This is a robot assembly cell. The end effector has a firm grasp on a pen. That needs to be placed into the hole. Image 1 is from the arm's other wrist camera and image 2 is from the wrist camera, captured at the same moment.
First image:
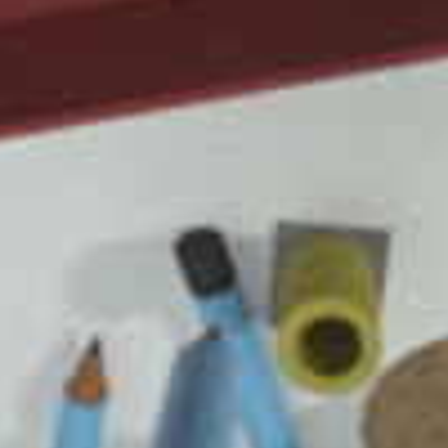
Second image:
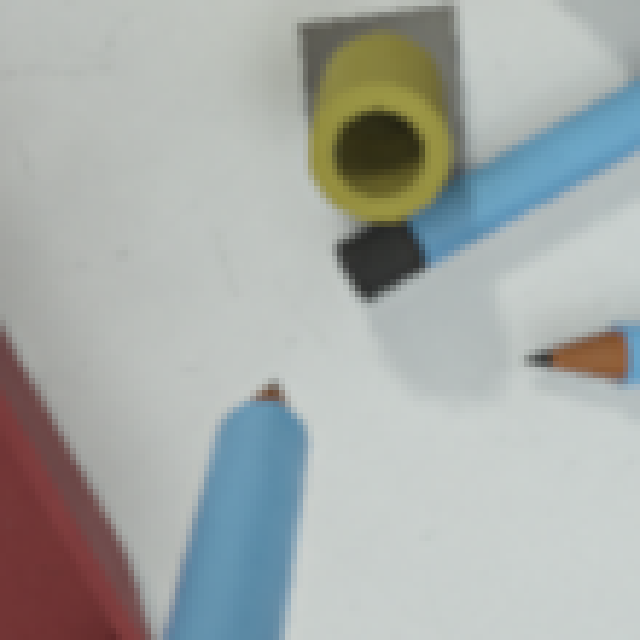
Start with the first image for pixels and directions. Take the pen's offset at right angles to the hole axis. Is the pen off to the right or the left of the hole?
It's off to the left.
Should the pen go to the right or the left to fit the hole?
It should go to the right.
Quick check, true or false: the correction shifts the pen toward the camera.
False
